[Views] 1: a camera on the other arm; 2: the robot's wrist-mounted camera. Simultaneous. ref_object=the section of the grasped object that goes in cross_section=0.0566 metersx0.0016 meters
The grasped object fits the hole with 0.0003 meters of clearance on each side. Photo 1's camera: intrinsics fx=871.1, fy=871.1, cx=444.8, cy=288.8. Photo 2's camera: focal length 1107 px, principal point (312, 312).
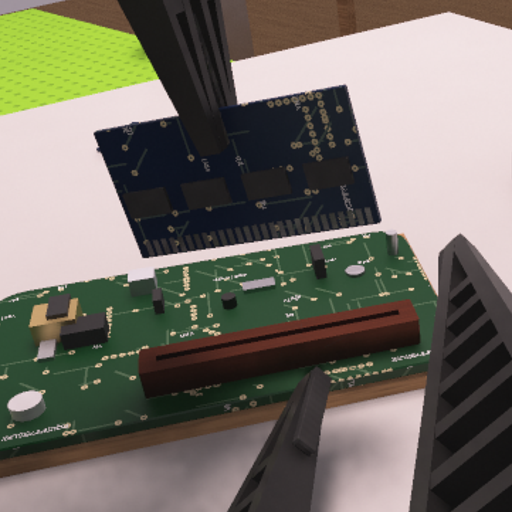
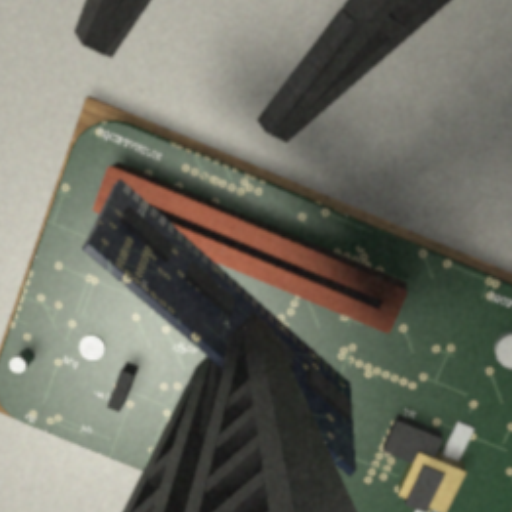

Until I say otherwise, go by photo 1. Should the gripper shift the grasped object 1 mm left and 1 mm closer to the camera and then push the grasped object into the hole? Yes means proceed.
No. That move goes the wrong way. Swing the grasped object's tail end 8° right and 8° closer to the camera, pivoting on its leading end. Twist it 23° counterclockwise, as seen from its tail end. Move the grasped object 1 mm right and 1 mm closer to the camera. Then slide it straight in.
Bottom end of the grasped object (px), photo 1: (259, 240)
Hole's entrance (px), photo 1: (281, 334)
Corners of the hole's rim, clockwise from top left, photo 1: (157, 355), (396, 310), (398, 314), (157, 360)
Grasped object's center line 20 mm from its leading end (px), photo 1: (231, 154)
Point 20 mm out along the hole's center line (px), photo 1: (268, 260)
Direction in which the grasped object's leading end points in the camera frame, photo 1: [0.21, 0.88, 0.43]
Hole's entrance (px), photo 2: (250, 251)
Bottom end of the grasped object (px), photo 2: (237, 287)
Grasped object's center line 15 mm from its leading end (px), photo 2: (232, 323)
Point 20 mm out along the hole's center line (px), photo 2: (236, 274)
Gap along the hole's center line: 25 mm
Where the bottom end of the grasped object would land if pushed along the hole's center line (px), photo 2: (254, 257)
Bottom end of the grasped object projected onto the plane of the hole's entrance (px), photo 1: (275, 333)
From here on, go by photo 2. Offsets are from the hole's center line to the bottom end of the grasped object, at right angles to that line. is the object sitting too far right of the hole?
yes
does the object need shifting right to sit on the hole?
no
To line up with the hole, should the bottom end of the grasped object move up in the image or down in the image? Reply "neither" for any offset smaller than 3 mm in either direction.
neither
